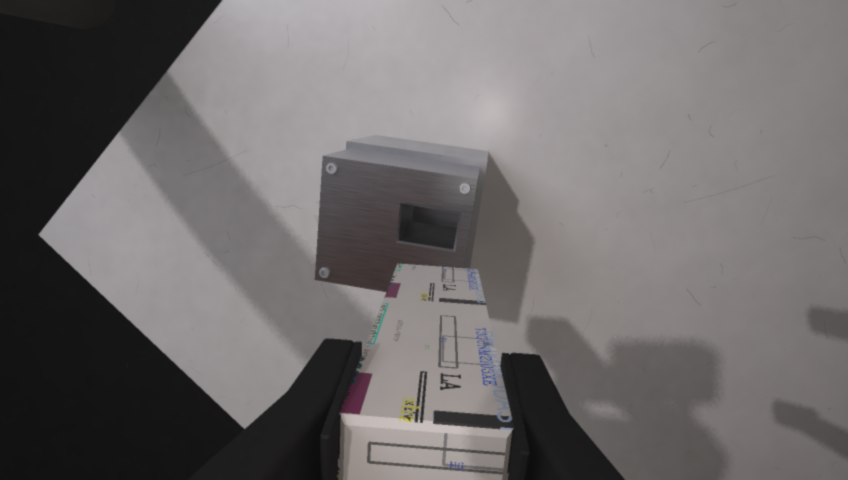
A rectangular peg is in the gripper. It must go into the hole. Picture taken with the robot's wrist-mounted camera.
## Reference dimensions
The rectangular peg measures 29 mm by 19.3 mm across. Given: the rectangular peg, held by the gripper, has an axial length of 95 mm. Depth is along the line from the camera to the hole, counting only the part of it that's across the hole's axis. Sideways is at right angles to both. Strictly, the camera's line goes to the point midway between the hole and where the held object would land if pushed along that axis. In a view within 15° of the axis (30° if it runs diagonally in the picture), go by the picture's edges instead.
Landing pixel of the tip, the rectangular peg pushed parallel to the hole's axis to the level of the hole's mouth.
[451, 239]
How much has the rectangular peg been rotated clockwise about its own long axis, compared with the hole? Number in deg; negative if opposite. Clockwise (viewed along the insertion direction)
-4
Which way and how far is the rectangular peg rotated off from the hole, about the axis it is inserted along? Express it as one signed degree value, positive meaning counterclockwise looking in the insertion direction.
+4°
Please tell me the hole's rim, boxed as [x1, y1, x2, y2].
[397, 204, 458, 250]
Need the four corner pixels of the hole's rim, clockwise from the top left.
[402, 204], [458, 213], [453, 250], [397, 241]
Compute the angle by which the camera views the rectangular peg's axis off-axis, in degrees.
19°
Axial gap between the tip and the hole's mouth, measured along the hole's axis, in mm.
71 mm
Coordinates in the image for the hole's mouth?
[427, 227]
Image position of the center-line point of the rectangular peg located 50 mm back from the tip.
[431, 353]
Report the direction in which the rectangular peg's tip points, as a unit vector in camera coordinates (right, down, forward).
[0.03, -0.22, 0.98]
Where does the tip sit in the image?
[435, 290]
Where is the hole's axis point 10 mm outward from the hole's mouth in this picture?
[425, 232]
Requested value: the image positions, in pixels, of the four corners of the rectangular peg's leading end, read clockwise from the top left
[401, 265], [474, 271], [470, 315], [398, 309]
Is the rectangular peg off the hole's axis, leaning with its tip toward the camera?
no
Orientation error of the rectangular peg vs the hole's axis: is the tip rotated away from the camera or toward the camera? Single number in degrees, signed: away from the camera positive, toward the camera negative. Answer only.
5
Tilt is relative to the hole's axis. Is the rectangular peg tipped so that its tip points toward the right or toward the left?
Its tip points toward the left.
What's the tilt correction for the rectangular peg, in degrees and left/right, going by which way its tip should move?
4° right
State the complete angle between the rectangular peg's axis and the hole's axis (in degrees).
6°
